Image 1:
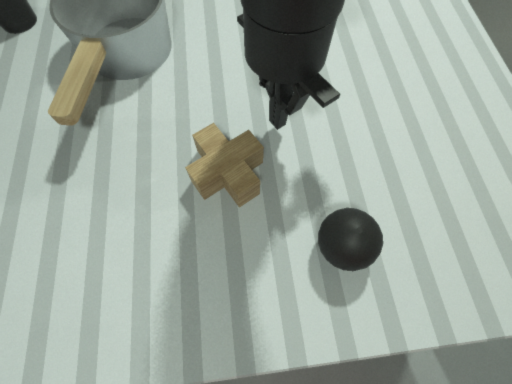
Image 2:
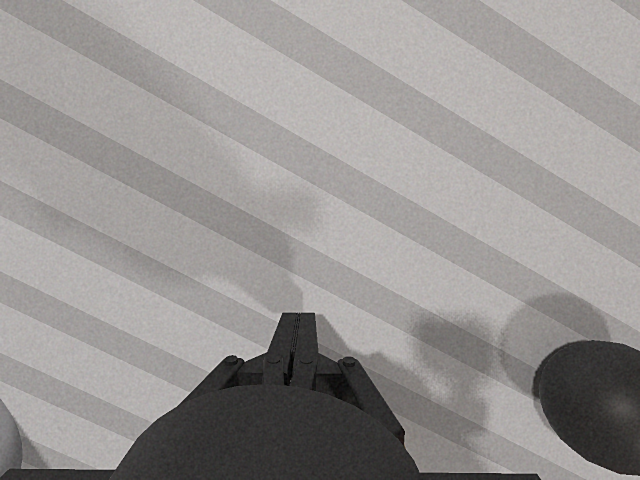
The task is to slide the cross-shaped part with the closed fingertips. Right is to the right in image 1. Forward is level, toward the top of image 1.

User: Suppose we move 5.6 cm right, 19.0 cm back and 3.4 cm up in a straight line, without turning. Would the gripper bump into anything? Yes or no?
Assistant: Yes
